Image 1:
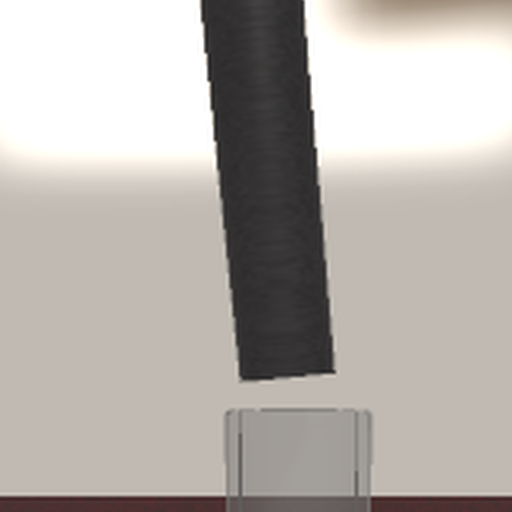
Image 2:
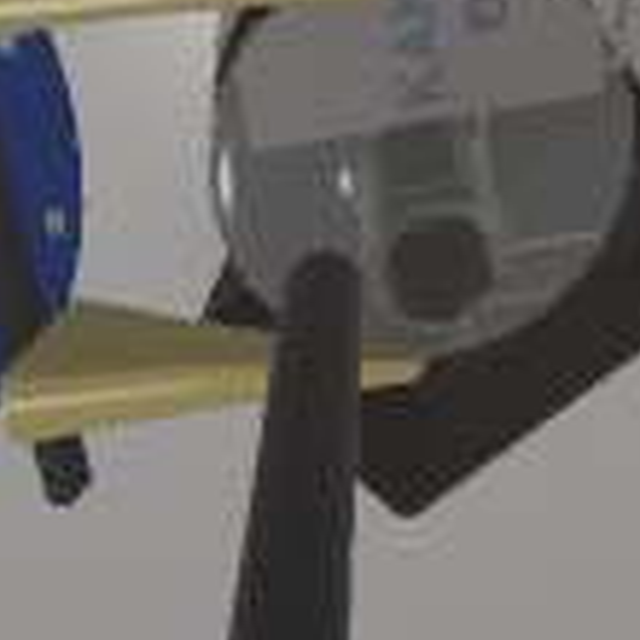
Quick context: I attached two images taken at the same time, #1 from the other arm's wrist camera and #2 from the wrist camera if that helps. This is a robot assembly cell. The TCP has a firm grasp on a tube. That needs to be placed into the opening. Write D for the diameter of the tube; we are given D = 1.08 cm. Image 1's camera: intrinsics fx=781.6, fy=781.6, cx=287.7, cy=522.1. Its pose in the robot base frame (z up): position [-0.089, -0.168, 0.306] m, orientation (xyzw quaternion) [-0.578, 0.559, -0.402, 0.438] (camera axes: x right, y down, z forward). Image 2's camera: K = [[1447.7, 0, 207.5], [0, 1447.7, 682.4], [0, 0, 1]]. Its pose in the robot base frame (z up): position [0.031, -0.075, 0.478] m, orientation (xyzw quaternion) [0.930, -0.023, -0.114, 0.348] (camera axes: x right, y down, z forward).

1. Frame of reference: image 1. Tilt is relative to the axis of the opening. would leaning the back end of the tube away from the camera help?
yes
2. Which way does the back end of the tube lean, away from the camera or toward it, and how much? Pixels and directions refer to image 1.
Toward the camera, 3 degrees.
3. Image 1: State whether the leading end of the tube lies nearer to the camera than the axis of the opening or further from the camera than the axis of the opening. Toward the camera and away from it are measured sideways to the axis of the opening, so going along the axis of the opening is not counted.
nearer
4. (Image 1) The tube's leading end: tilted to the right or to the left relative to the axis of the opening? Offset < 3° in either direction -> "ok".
right
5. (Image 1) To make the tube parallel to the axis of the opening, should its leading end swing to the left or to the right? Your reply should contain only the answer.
left
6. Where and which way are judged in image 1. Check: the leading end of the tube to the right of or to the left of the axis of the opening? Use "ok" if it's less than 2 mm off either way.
ok
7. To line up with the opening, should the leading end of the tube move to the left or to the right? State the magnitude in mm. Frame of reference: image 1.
1 mm right
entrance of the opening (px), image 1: (298, 410)
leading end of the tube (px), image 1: (287, 377)
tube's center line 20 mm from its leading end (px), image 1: (269, 190)
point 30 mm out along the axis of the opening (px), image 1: (298, 174)
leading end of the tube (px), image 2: (322, 290)
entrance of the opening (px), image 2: (440, 270)
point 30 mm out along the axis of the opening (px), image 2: (463, 381)
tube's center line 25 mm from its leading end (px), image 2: (315, 367)
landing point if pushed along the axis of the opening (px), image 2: (322, 279)
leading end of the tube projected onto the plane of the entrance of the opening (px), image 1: (287, 407)
